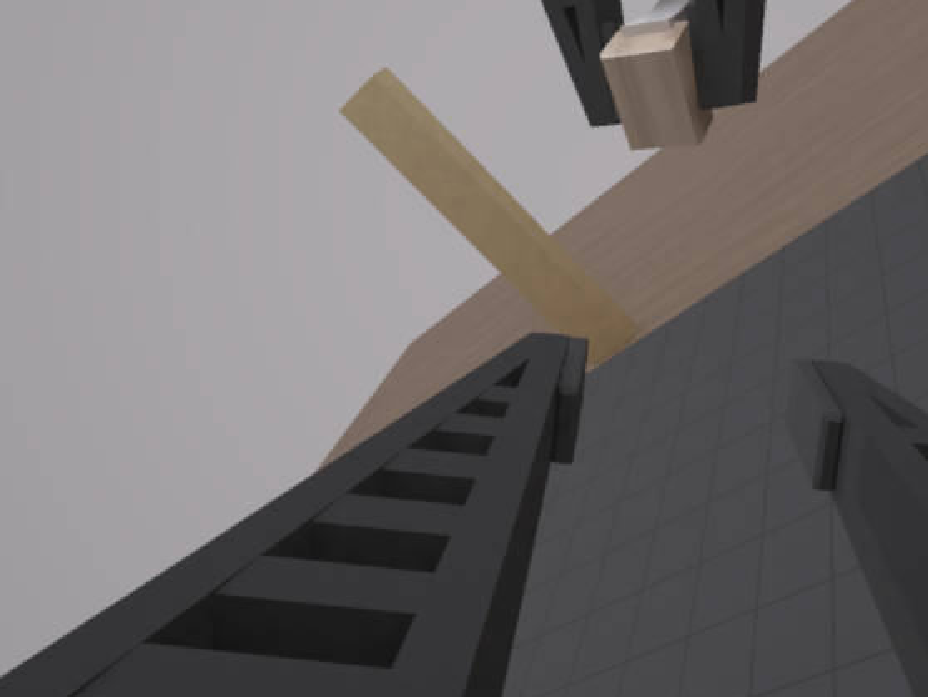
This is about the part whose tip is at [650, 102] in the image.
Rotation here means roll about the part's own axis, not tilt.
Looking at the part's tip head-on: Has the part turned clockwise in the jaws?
yes
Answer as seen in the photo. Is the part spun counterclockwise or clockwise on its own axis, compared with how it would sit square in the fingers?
clockwise
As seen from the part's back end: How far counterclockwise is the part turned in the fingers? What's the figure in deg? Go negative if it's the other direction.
4
